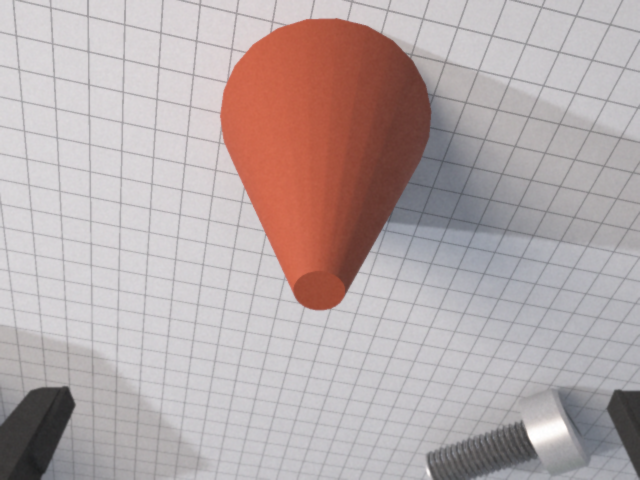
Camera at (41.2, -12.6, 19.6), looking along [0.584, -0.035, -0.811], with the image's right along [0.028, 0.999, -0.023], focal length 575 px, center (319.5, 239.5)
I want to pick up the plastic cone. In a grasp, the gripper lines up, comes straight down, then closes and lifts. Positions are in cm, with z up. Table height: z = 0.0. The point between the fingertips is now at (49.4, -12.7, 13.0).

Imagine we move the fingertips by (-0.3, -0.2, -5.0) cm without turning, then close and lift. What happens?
It slips out as the fingers close.

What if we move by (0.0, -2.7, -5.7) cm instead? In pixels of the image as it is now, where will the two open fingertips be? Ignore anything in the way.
(53, 220) and (418, 219)

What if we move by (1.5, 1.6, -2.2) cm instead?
(196, 361) and (625, 363)

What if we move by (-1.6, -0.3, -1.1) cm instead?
(55, 288) and (595, 289)

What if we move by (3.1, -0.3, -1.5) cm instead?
(122, 429) and (536, 433)
